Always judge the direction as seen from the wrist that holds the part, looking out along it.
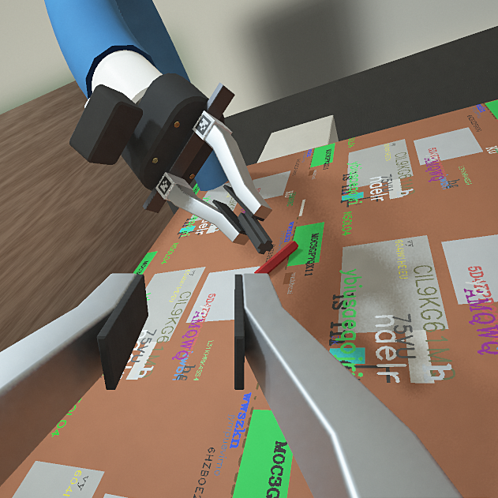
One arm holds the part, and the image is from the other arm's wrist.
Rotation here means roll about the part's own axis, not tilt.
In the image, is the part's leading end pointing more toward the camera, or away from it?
Toward

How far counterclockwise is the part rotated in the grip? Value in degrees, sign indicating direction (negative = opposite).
-8.9

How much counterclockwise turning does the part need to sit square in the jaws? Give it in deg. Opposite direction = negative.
8.9
